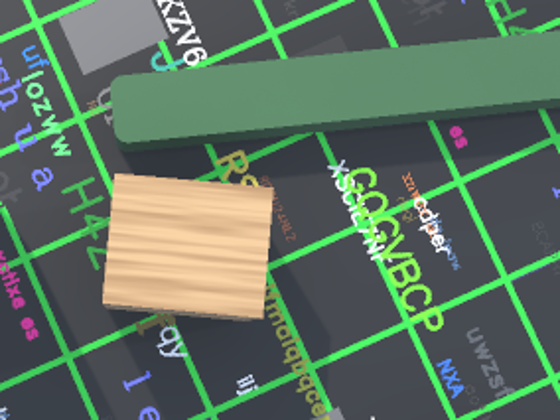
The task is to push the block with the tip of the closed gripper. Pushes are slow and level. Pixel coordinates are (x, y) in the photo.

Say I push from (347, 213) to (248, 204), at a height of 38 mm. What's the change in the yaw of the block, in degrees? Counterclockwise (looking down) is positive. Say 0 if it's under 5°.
25
